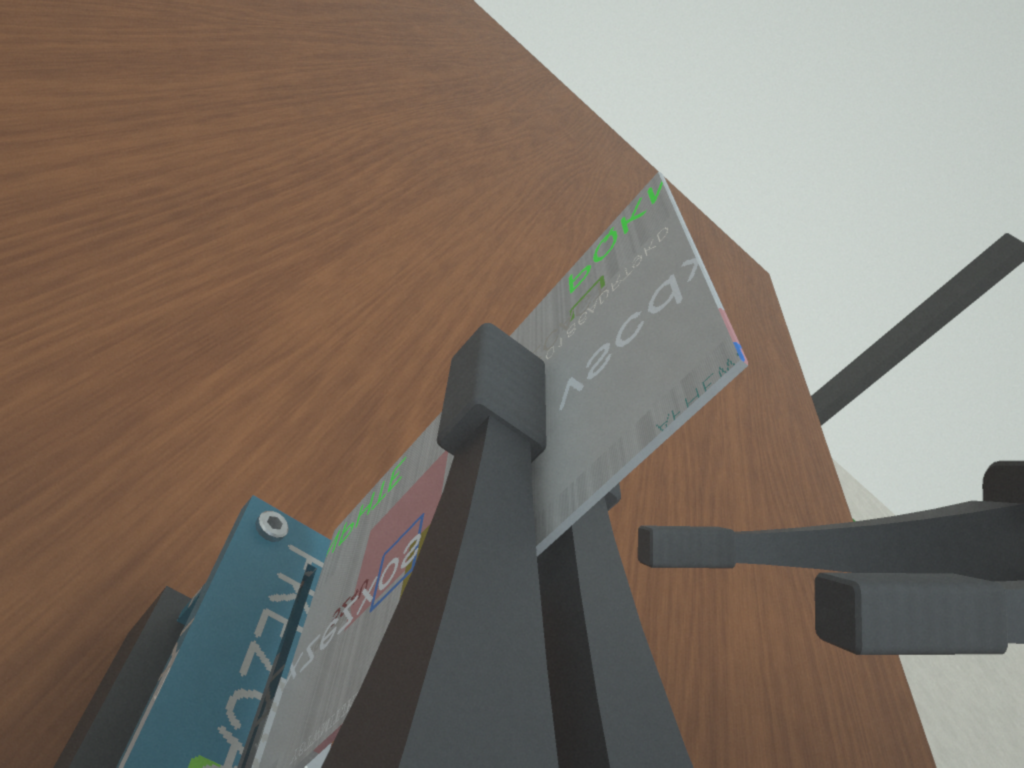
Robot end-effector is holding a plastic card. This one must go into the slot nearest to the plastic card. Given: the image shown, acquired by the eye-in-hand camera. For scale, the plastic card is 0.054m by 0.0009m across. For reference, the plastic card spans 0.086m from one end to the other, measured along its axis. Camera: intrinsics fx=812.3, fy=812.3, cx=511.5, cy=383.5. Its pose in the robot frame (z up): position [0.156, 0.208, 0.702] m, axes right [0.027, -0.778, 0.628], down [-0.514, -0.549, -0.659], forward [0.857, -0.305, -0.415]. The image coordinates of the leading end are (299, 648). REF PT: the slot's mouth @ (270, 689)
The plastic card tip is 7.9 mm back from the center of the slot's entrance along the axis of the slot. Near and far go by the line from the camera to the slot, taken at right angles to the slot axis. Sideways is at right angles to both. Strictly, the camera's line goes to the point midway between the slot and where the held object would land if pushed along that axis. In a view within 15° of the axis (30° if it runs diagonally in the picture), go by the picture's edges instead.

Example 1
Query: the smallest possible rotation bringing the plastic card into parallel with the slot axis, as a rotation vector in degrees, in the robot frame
[0, 0, 0]

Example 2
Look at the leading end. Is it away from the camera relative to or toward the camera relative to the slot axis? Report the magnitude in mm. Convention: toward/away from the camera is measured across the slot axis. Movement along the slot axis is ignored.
away, 2 mm

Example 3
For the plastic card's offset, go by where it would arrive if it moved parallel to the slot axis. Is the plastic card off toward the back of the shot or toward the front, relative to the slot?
Toward the back

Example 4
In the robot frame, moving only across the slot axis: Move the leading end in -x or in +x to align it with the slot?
-x

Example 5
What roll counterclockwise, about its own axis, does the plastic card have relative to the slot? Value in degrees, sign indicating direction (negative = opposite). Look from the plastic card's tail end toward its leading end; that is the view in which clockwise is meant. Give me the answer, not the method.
0
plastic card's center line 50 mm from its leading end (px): (495, 445)
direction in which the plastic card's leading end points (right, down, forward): [-0.62, 0.66, 0.42]
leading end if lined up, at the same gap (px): (296, 663)
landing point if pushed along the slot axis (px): (273, 674)
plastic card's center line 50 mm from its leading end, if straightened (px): (497, 447)
